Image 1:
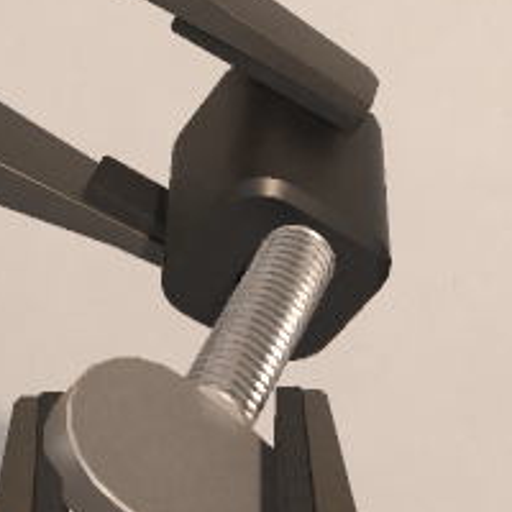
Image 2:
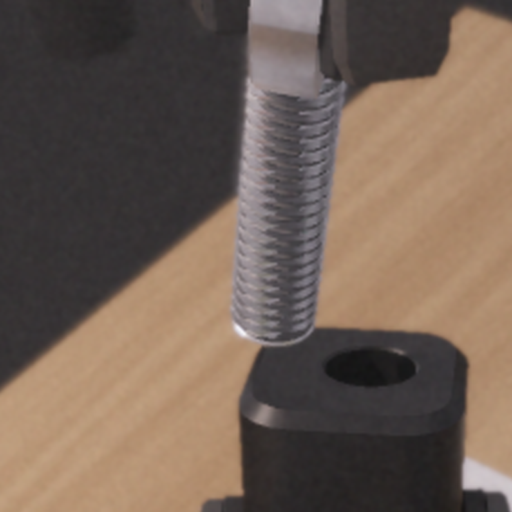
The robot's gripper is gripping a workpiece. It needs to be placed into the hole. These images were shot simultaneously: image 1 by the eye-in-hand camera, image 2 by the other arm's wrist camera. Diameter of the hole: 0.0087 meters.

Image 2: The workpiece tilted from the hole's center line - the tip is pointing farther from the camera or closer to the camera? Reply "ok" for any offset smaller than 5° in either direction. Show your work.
If it were straight, the workpiece would be seen about 67° from end-on
It's seen about 50° from end-on
Its rear end leans 67 - 50 = 17° closer to the camera, so its tip points farther from the camera
Answer: Farther

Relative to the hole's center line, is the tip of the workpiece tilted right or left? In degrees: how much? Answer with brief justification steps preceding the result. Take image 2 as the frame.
Tip at [272, 321]
20 mm back along its center line: [291, 130]
If it were straight, that would be at [265, 98]
The difference has a component of 26.7 px right
At about 12.1 px/mm, that's 26.7 / 12.1 = 2.2 mm
Its rear end leans asin(2.2 / 20) = 6° that way, so its tip points left
Answer: Left, 6°

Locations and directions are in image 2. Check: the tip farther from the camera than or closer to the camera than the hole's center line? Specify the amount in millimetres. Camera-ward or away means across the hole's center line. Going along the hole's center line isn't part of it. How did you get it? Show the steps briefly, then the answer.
Image 2: tip at [272, 321], hole at [370, 365]
Image 1: tip at [299, 255], hole at [274, 291]
Let g be the gap along the axis, d the offset away from image 2's camera, and s the offset to the right in image 2
s ≈ -9.1 mm
In image 2 it looks 3.9 mm out along the axis: 0.91 g + 0.42 d + 0.01 s = 3.9
In image 1 it looks 2.5 mm across the axis (right is positive): 0.89 d - 0.45 s = 2.5
Solving: g = 5.2 mm, d = -1.8 mm
Answer: Closer, 1.8 mm
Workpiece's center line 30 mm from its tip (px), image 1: [199, 437]
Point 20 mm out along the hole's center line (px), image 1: [273, 415]
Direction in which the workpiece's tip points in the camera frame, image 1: [0.33, -0.64, 0.69]
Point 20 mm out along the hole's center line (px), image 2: [372, 154]
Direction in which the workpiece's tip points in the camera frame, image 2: [-0.14, 0.63, 0.77]
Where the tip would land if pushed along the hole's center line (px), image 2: [274, 374]
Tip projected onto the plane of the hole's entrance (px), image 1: [299, 225]
